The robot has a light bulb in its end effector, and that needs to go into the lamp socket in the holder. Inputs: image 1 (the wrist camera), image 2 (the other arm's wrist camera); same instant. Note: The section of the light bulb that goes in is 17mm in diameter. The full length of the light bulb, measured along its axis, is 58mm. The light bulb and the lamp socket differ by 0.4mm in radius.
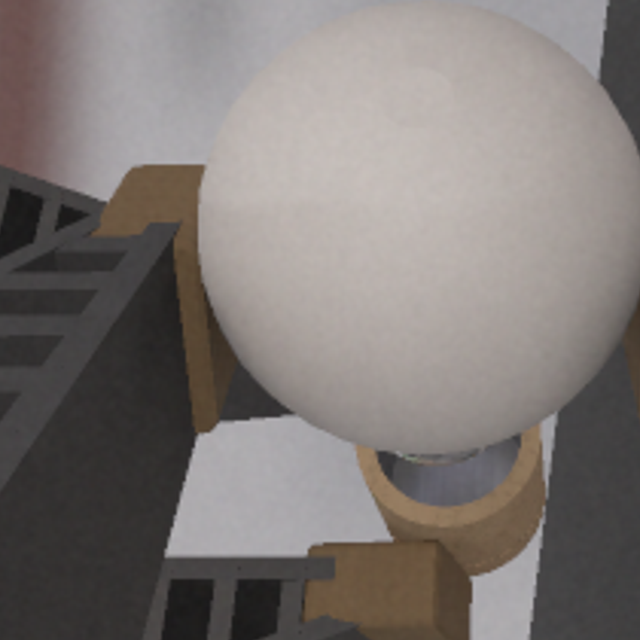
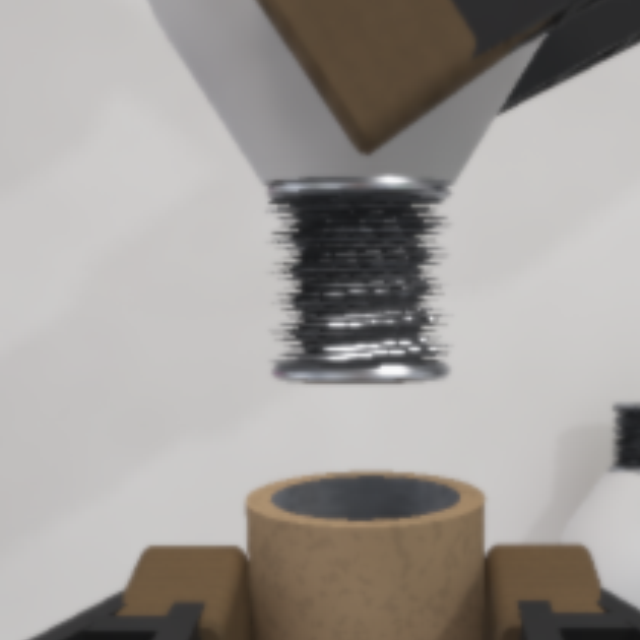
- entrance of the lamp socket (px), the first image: (447, 433)
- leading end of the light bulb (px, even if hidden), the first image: (438, 397)
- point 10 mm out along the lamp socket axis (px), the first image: (439, 403)
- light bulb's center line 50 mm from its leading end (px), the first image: (421, 157)
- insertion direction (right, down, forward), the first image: [0.06, 0.52, 0.85]
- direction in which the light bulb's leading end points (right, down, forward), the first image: [-0.01, 0.52, 0.85]
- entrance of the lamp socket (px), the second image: (366, 496)
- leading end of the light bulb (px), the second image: (361, 377)
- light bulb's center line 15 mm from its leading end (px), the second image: (359, 207)
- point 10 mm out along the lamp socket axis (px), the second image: (364, 390)
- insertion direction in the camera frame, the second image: [0.00, 0.96, 0.27]
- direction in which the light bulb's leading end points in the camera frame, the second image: [0.01, 0.98, 0.21]
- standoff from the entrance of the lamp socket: 11 mm
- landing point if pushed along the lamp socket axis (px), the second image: (363, 496)
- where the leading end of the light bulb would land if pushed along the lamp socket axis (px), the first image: (447, 431)
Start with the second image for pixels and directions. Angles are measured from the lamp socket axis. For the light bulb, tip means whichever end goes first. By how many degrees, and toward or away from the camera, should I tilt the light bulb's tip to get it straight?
4 degrees, away from the camera.
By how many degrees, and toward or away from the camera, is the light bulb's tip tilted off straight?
4 degrees, toward the camera.
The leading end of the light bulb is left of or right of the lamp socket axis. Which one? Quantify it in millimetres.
0 mm
